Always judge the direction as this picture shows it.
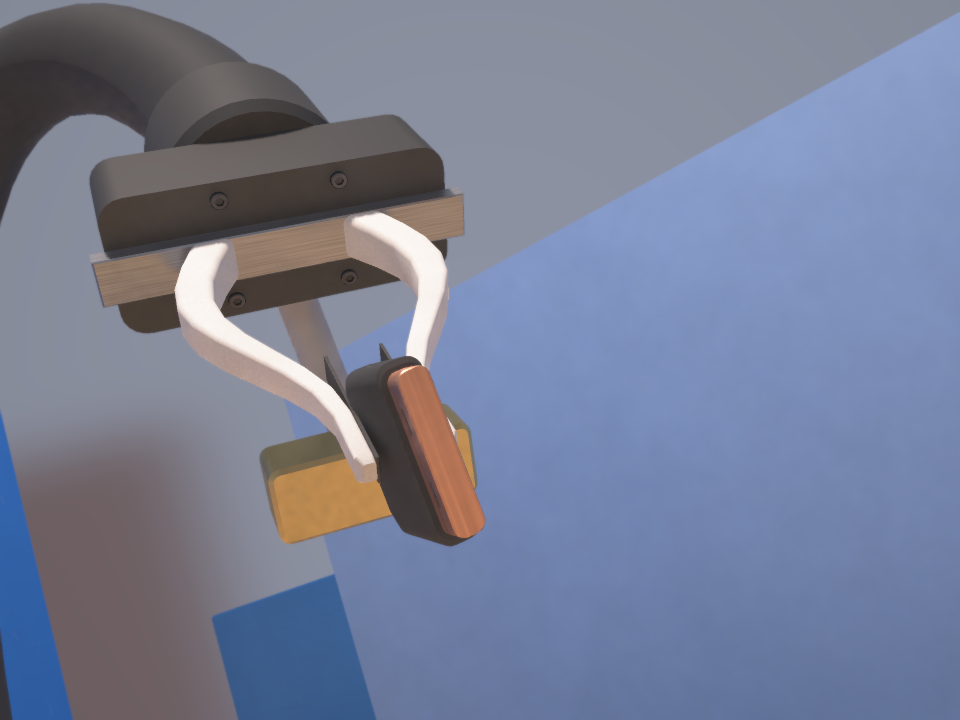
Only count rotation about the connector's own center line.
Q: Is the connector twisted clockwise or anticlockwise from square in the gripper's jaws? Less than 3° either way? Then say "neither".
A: Anticlockwise
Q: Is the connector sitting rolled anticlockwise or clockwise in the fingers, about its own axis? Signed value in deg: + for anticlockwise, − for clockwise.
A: 8
